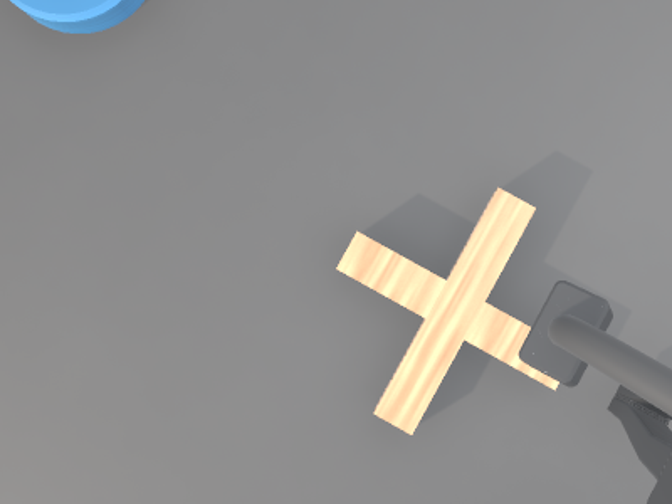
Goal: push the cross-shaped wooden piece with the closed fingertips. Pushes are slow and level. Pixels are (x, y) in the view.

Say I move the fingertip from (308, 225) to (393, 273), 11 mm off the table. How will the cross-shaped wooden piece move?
It slides along with almost no turn.
